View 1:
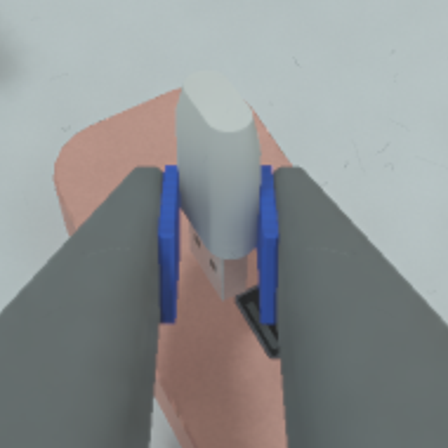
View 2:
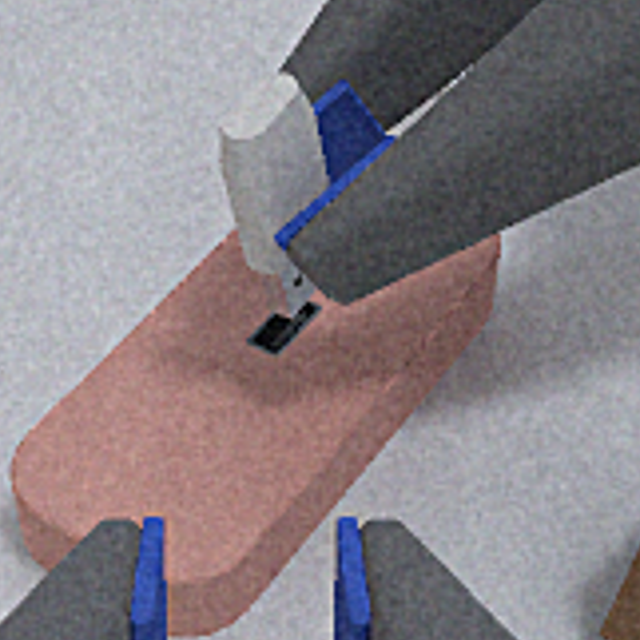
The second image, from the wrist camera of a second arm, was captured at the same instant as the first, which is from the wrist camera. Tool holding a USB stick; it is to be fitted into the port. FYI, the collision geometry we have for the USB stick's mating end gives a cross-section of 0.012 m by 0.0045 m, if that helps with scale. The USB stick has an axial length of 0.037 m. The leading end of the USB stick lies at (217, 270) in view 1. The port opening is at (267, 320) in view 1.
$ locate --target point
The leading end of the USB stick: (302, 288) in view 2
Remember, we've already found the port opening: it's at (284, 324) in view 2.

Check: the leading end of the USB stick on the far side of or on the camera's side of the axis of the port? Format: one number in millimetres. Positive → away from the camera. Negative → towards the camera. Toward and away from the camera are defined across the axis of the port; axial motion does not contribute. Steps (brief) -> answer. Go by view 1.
View 1: lower end at (217, 270), port at (267, 320)
View 2: lower end at (302, 288), port at (284, 324)
Let g be the gap along the axis, d the offset away from view 1's camera, and s the offset to the right in view 1
s ≈ -8.4 mm
In view 1 it looks 7.6 mm out along the axis: 0.43 g + 0.9 d + 0.05 s = 7.6
In view 2 it looks 5.5 mm out along the axis: 0.69 g - 0.32 d + 0.65 s = 5.5
Solving: g = 16.4 mm, d = 1.1 mm
Answer: 1.1
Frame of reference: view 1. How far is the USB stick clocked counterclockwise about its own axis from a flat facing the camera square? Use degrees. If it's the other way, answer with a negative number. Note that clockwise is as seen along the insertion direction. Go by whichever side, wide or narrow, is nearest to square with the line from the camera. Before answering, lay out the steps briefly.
Across its lower end, its midline runs from (205, 275) to (230, 265)
Square to the camera, that would run from (203, 270) to (231, 270)
So it's rolled about 27° counterclockwise
Answer: 27
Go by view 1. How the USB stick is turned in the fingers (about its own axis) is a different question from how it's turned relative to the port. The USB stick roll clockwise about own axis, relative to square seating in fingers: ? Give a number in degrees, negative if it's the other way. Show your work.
Across its lower end, its midline runs from (205, 275) to (230, 265)
Square in the fingers, that would run from (203, 270) to (231, 270)
So it's rolled about 27° counterclockwise
Answer: -27
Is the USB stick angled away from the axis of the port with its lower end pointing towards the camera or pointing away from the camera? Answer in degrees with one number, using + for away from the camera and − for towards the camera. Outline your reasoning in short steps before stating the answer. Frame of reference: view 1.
Lower end at (217, 270)
30 mm back along its center line: (217, 138)
If it were straight, that would be at (214, 167)
The difference has a component of 31.2 px away from the camera
At about 5.89 px/mm, that's 31.2 / 5.89 = 5.3 mm
Its upper end leans asin(5.3 / 30) = 10° that way, so its lower end points towards the camera
Answer: -10
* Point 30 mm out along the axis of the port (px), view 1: (272, 234)
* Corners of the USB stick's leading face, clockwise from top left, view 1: (189, 249), (213, 239), (247, 291), (222, 302)
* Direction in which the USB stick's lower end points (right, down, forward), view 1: [0.00, 0.70, 0.71]
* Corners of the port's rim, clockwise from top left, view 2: (292, 295), (318, 308), (275, 354), (249, 341)
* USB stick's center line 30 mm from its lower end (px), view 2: (269, 146)
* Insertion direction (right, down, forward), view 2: [0.02, 0.61, 0.79]
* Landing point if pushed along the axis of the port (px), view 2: (301, 360)
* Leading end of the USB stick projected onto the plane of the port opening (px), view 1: (219, 314)
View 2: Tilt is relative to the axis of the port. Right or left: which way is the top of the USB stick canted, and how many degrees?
Left, 9 degrees
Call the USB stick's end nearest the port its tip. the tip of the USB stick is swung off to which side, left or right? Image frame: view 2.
right
